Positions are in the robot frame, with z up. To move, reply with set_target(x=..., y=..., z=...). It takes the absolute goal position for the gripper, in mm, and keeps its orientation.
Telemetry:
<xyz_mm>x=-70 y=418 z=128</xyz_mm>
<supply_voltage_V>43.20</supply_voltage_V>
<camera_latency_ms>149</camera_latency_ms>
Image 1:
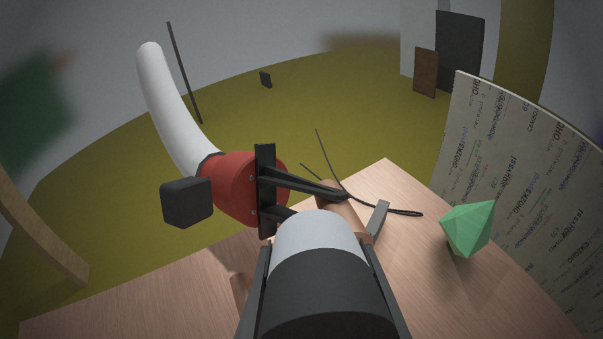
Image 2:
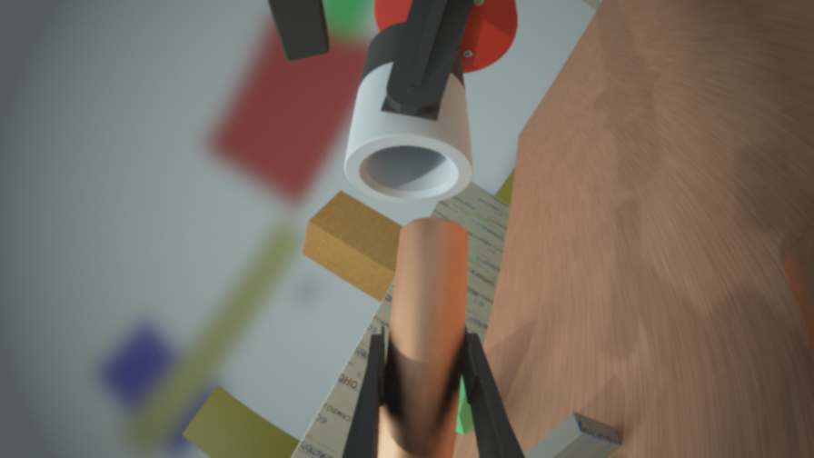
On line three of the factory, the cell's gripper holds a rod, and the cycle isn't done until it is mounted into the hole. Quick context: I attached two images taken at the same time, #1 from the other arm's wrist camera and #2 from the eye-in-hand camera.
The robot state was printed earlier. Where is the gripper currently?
x=-70 y=418 z=128
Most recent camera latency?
149 ms
